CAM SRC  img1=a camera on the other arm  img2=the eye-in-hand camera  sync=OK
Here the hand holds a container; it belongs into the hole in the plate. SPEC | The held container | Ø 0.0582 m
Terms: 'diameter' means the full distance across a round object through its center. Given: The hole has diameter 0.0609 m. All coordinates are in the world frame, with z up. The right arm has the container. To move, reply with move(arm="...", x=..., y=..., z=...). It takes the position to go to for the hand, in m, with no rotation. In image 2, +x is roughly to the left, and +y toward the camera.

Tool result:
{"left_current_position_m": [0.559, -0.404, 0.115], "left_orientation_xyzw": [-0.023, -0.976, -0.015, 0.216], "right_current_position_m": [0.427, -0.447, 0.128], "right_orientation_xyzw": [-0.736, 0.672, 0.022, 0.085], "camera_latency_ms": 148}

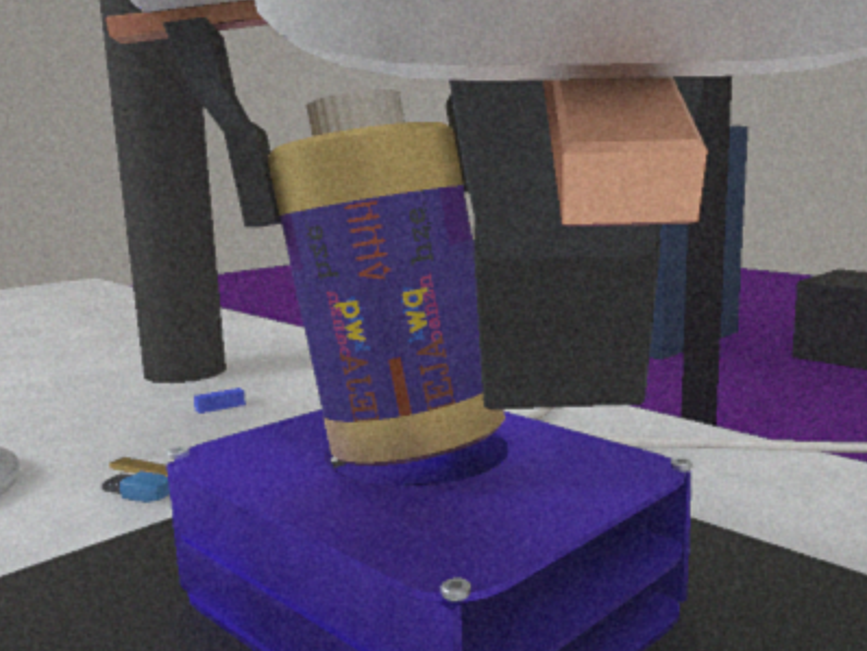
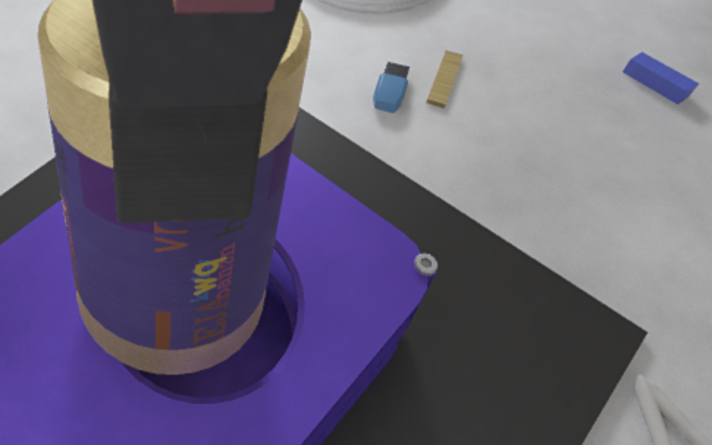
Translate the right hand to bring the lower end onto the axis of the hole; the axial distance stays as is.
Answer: move(arm="right", x=0.417, y=-0.447, z=0.128)

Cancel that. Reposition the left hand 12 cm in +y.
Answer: move(arm="left", x=0.559, y=-0.284, z=0.115)
